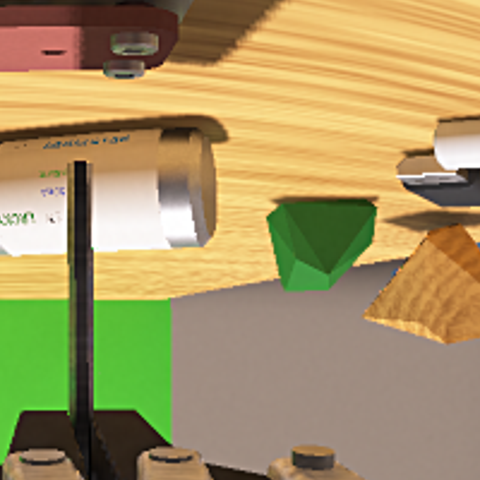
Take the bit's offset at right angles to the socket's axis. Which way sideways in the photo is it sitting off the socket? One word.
right
